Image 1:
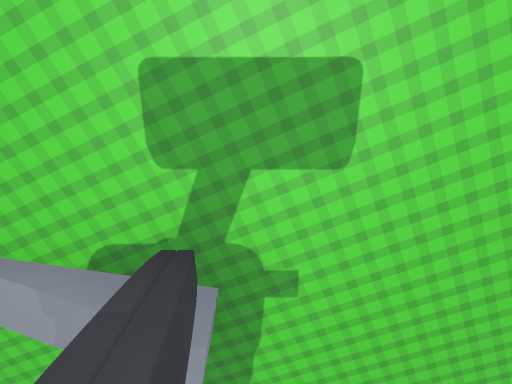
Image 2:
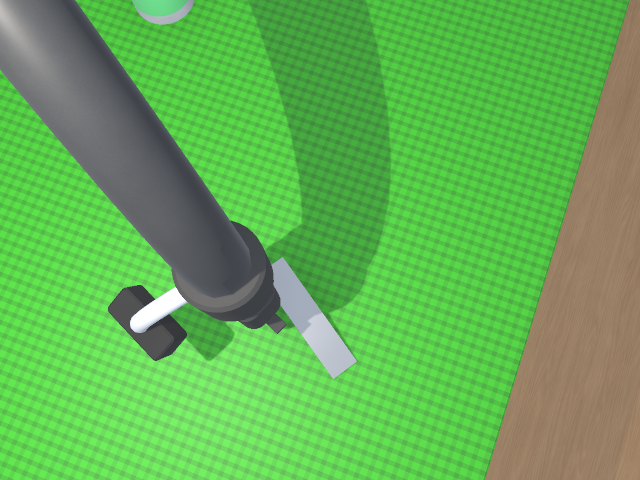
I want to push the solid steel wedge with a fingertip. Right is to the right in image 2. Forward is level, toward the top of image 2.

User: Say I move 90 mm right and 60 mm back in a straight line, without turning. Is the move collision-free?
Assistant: No.
